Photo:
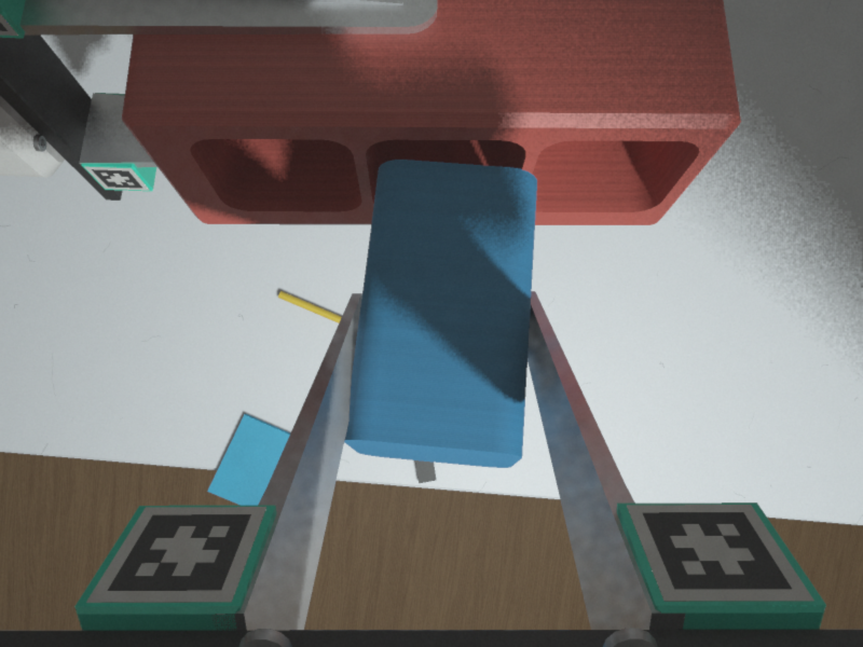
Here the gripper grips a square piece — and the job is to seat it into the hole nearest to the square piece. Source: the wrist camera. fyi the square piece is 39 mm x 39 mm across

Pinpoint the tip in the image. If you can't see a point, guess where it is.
(456, 201)
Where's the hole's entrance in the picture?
(444, 179)
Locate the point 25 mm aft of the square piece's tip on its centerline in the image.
(448, 291)
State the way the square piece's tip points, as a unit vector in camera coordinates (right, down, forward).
[0.09, -0.96, 0.28]
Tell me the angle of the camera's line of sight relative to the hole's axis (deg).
62
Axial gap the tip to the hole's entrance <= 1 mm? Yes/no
No
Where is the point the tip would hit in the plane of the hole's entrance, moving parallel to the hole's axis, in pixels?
(456, 178)
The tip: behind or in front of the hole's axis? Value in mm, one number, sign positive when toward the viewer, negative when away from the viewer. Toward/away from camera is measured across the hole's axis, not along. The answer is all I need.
0.8
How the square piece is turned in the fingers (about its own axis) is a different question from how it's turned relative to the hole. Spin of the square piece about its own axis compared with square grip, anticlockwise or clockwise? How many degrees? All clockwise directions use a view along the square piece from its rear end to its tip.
0°
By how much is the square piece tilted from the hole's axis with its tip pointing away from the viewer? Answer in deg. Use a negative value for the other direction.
1
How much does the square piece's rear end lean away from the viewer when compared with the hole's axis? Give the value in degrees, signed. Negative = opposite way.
-1
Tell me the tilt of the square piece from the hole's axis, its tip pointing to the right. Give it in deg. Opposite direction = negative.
6
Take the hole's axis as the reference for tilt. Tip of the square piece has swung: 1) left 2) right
2
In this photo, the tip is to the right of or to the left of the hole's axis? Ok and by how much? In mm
3.1 mm right
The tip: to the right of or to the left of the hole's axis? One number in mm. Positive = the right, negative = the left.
3.1
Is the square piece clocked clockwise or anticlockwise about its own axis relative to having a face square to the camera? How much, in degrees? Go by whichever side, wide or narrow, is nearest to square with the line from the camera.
1° anticlockwise
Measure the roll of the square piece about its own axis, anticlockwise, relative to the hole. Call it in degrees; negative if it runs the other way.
2
